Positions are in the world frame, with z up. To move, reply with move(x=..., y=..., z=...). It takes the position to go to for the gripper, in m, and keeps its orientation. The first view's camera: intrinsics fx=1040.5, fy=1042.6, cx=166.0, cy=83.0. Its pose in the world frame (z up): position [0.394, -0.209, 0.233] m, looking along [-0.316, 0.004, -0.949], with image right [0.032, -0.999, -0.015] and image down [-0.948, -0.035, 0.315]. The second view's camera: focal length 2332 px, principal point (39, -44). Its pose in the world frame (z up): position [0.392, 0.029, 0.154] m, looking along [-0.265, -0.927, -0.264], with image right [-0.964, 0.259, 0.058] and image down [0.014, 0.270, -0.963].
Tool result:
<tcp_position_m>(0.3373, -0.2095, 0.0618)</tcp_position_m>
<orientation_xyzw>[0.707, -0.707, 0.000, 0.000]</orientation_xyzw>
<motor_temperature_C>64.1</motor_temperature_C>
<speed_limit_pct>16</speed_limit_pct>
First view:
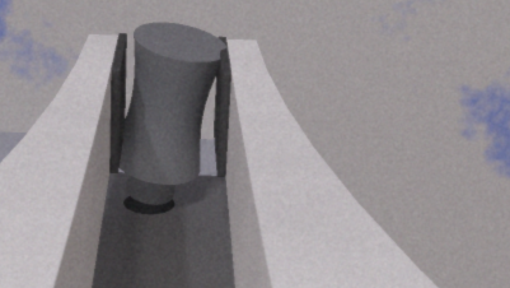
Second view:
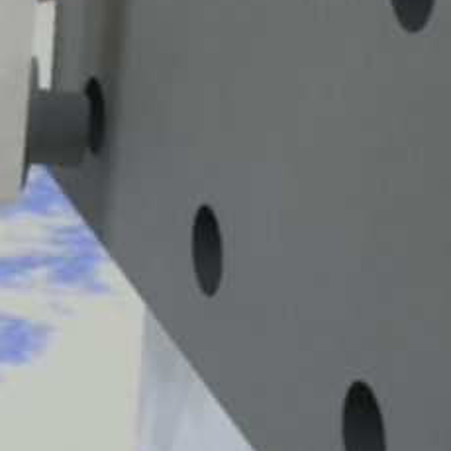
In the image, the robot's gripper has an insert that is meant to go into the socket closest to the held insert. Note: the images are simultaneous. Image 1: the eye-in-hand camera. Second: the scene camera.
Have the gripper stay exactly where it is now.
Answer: move(x=0.3373, y=-0.2095, z=0.0618)

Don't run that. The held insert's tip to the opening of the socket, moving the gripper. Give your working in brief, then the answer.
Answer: Now at (0.3373, -0.2095, 0.0618)
Move by (-0.0013, 0.0000, 0.0018)
x: 0.3373 - 0.0013 = 0.3360
y: -0.2095 + 0.0000 = -0.2095
z: 0.0618 + 0.0018 = 0.0636
=> move(x=0.3360, y=-0.2095, z=0.0636)

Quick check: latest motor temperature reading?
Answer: 64.1 C
